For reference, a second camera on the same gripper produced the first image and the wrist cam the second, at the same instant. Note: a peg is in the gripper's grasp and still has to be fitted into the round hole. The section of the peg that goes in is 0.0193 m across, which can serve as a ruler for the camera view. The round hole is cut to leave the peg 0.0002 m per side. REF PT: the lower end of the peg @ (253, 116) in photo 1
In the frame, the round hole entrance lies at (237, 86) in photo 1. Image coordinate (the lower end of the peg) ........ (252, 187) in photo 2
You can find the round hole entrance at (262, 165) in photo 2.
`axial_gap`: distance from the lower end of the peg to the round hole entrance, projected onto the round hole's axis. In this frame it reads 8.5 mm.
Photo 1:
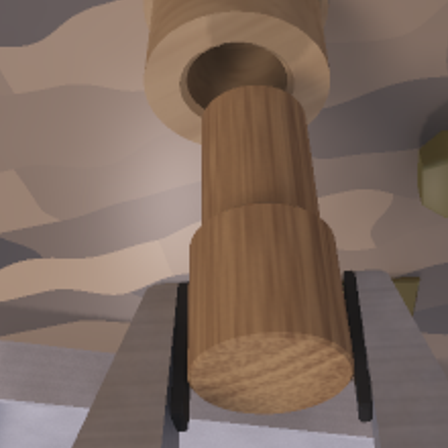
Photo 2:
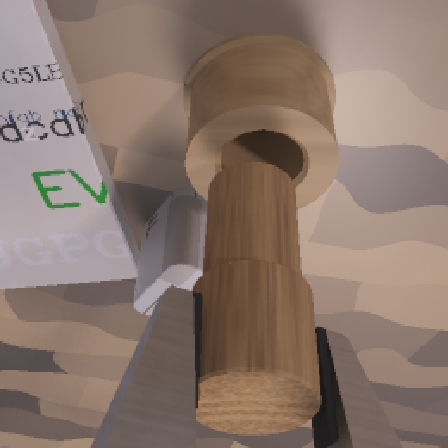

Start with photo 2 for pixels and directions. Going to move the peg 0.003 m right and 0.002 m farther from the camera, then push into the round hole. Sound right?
Yes. It's already straight, so go ahead.

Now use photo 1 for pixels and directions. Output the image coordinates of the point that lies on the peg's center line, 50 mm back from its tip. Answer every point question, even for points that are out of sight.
(271, 371)

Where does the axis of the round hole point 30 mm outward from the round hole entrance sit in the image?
(238, 208)

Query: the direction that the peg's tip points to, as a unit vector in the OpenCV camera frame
[-0.04, -0.68, 0.73]

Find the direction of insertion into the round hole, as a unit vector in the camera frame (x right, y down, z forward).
[-0.01, -0.69, 0.73]

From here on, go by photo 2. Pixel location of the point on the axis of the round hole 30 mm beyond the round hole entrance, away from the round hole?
(266, 268)

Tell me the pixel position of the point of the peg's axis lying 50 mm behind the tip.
(251, 400)

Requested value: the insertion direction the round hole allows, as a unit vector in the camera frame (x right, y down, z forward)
[0.00, -0.68, 0.73]

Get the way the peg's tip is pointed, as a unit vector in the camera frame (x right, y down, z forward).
[0.02, -0.67, 0.74]

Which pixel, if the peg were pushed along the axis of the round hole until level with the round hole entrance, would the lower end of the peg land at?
(251, 161)

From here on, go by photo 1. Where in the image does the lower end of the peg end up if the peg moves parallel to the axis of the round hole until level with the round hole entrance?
(252, 85)

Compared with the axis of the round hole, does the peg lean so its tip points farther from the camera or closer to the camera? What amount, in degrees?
0 degrees

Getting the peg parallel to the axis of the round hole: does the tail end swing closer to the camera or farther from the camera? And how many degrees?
0 degrees

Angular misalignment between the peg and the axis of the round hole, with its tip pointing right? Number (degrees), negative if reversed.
-1
